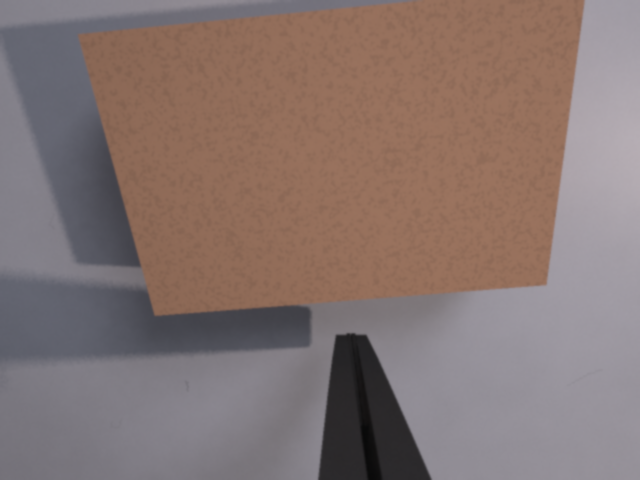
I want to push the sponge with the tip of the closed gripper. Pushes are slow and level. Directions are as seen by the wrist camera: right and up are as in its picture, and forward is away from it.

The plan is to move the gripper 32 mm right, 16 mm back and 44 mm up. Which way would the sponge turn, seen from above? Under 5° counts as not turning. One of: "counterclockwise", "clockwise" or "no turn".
counterclockwise

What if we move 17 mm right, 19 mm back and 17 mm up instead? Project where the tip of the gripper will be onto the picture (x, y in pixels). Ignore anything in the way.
[423, 308]

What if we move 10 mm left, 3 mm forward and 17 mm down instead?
[317, 403]
